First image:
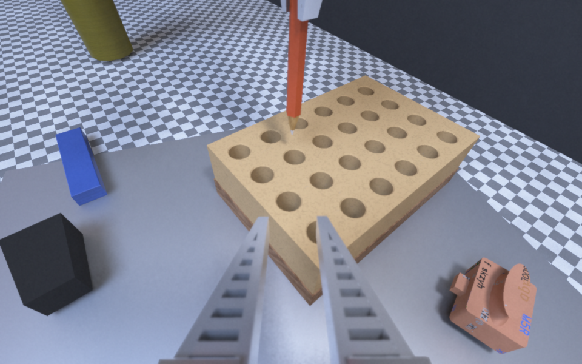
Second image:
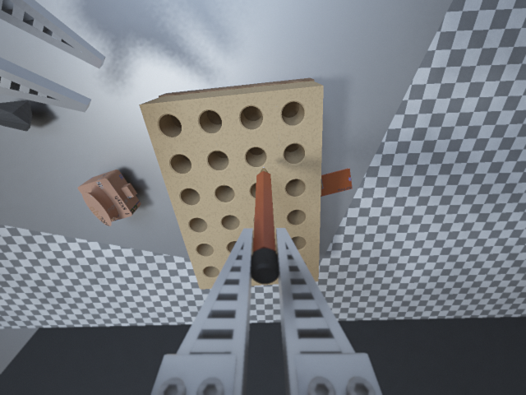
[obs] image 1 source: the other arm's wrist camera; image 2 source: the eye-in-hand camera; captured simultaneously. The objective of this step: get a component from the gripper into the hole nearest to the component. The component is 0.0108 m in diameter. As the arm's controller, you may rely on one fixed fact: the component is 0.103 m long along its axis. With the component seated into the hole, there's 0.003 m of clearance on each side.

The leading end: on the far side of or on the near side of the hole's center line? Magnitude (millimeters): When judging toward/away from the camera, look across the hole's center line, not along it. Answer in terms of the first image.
far side, 6 mm
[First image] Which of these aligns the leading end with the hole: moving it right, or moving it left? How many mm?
right, 3 mm
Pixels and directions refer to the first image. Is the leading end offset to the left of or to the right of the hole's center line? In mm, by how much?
left, 3 mm
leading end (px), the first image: (292, 134)
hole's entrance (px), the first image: (294, 156)
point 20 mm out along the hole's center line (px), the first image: (295, 136)
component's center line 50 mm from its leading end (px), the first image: (295, 69)
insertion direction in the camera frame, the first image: [-0.04, 0.66, 0.75]
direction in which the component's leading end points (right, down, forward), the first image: [-0.04, 0.66, 0.75]
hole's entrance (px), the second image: (256, 157)
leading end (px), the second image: (263, 167)
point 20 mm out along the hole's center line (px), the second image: (255, 167)
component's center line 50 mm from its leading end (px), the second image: (264, 202)
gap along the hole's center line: 17 mm
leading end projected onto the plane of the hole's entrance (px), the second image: (263, 159)
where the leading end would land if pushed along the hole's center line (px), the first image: (291, 151)
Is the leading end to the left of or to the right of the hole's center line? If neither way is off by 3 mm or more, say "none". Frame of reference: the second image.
right
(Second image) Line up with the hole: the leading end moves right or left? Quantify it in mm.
left, 6 mm
